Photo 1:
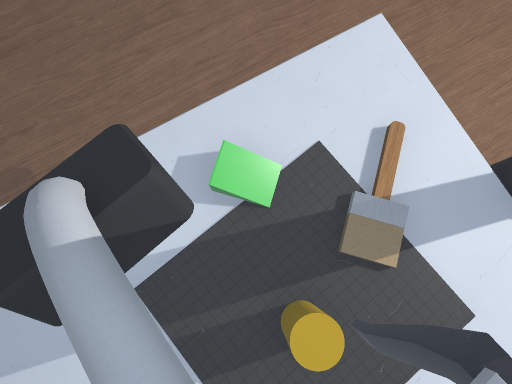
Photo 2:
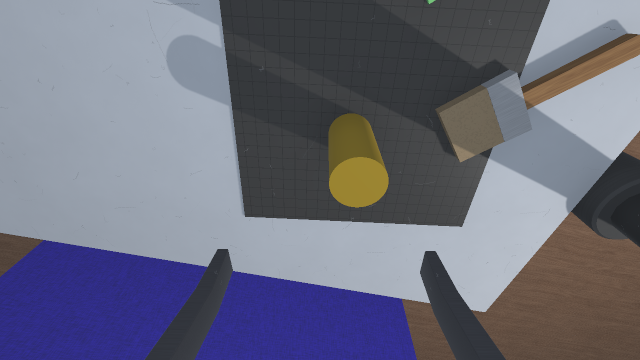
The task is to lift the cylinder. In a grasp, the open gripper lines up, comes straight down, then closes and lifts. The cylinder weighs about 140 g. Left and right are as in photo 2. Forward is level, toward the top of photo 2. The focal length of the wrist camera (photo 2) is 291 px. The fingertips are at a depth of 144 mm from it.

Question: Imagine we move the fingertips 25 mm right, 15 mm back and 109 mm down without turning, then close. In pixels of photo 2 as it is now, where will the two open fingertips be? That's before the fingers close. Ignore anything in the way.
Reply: (299, 175) and (412, 176)

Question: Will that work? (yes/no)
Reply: yes
